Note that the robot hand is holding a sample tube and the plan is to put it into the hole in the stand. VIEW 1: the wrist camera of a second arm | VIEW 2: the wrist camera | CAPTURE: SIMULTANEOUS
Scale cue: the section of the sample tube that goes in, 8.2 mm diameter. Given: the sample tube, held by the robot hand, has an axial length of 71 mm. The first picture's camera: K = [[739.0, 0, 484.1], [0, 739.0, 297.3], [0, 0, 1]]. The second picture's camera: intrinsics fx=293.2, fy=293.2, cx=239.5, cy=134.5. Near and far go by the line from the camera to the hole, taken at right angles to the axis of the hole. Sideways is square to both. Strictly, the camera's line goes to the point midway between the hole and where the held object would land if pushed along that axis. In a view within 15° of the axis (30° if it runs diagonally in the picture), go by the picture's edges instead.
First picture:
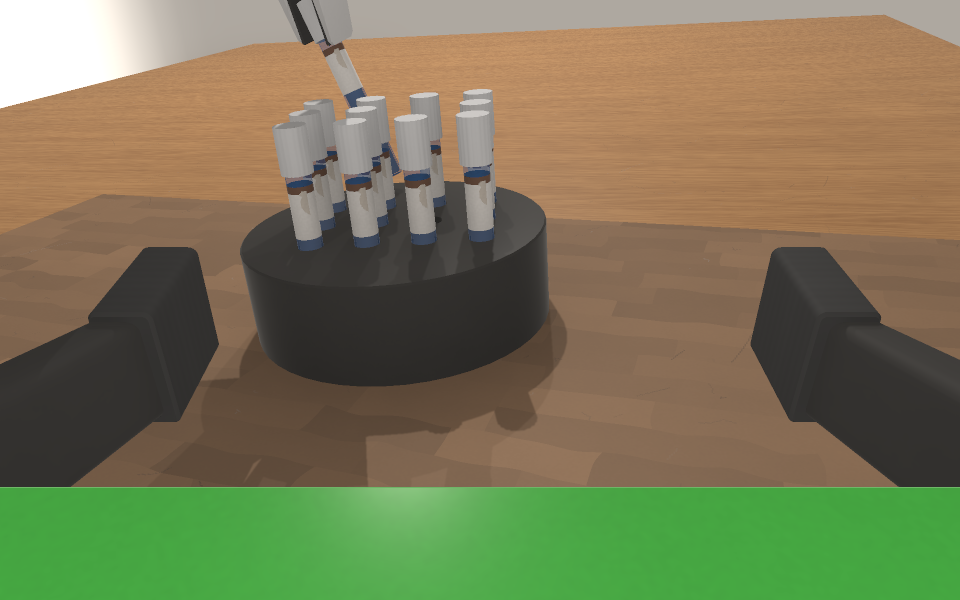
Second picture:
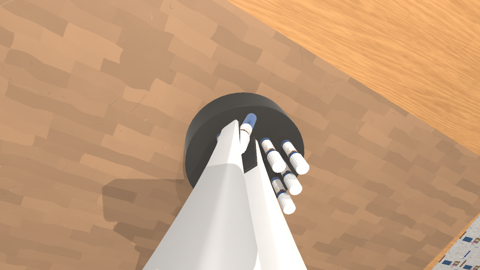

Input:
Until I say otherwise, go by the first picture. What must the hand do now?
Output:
Swing the sample tube's back end 19 degrees to the right and 10 degrees toward the viewer, pivoting on its leading end. Move the sample tube 12 mm to the right and 43 mm toward the viewer. Then push it straight in.
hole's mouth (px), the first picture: (429, 220)
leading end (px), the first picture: (393, 175)
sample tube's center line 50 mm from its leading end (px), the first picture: (335, 53)
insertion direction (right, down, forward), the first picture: [0.07, 0.90, 0.43]
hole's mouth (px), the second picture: (260, 161)
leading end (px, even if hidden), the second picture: (251, 118)
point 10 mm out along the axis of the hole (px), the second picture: (263, 167)
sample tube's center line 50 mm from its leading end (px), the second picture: (242, 135)
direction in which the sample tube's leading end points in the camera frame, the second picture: [0.15, -0.27, 0.95]
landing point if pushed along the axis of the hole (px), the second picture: (250, 115)
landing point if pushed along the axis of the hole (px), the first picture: (394, 188)
